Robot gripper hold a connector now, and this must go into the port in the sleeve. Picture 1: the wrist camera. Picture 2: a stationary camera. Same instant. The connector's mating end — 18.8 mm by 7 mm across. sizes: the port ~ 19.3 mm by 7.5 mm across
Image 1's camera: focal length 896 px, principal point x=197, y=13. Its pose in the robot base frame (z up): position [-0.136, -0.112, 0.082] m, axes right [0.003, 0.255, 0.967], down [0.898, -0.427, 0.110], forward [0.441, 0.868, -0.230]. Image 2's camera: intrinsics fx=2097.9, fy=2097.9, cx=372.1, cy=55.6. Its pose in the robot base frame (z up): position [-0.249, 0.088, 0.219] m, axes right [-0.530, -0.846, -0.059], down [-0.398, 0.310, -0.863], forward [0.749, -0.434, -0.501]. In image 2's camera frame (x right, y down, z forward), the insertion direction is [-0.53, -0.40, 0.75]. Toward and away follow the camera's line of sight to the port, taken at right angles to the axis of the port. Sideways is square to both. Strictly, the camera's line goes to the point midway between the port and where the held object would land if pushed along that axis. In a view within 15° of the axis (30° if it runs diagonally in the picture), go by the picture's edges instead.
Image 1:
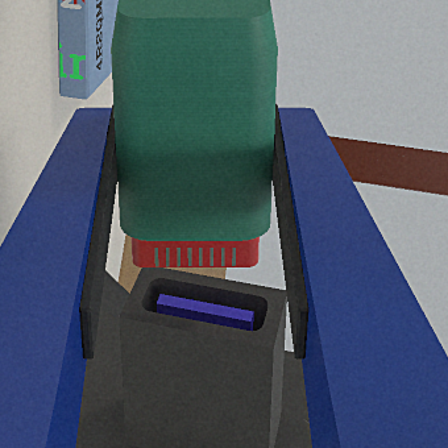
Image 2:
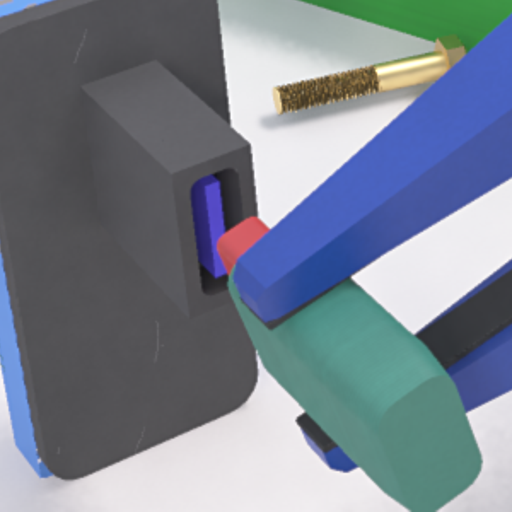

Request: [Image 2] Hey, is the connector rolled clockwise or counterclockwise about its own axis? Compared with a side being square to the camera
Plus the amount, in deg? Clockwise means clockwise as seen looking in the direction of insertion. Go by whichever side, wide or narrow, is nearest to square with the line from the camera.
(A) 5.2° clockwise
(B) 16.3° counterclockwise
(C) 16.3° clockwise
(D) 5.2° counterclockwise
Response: C

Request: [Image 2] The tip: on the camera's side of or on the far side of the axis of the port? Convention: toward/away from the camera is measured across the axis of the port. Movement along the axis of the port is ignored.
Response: far side

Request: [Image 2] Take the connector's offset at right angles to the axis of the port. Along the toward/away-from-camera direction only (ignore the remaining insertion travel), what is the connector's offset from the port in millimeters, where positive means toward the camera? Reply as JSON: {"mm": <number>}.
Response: {"mm": -1.3}

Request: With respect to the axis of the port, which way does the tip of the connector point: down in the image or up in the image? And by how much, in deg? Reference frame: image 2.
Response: 0.0°

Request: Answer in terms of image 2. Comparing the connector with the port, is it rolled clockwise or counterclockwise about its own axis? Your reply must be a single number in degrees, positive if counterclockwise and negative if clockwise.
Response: 14.8
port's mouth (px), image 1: x=204, y=303
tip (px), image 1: x=195, y=252
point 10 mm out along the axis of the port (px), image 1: x=204, y=253
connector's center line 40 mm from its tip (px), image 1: x=194, y=14
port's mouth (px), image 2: x=220, y=232
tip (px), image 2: x=256, y=275
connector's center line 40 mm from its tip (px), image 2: x=421, y=436
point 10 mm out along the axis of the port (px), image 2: x=256, y=267
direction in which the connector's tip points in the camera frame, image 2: [-0.53, -0.40, 0.75]
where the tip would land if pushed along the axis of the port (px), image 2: x=221, y=241
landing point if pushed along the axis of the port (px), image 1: x=195, y=301
